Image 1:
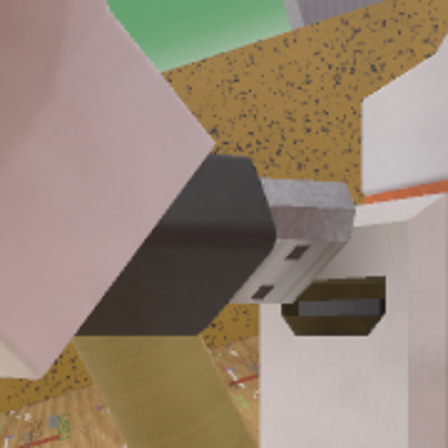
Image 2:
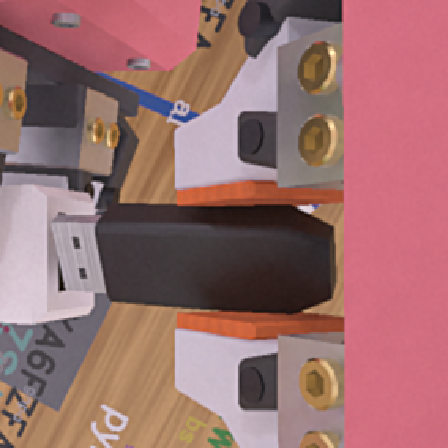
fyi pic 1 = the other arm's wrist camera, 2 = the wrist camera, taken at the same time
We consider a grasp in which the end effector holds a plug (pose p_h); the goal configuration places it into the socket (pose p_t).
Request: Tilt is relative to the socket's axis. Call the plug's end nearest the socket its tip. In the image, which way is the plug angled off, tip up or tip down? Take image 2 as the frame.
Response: Tip up
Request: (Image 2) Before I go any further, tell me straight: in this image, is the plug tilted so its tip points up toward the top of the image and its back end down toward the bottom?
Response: Yes
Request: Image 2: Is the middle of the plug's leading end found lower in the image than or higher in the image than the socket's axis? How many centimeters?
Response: Higher, 0.03 cm
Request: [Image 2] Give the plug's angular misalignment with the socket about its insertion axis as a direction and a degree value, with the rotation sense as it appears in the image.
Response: anticlockwise 31 deg
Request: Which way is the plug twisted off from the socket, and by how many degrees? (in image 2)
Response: Counterclockwise, 31°
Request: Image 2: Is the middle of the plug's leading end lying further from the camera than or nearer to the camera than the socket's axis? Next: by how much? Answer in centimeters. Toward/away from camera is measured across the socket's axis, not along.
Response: Nearer, 0.48 cm
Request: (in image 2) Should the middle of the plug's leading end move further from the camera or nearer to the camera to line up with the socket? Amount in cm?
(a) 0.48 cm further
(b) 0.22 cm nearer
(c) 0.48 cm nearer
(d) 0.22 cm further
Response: a
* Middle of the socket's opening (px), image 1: (330, 307)
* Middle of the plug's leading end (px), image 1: (313, 252)
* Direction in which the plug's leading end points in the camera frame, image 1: [0.93, 0.00, 0.37]
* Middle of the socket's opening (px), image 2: (64, 252)
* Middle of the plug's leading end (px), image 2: (62, 250)
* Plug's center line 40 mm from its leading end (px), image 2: (302, 261)
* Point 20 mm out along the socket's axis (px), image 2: (169, 252)
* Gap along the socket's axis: 0.20 cm
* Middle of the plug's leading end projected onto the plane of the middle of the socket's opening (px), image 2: (52, 250)
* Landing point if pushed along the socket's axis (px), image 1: (332, 252)
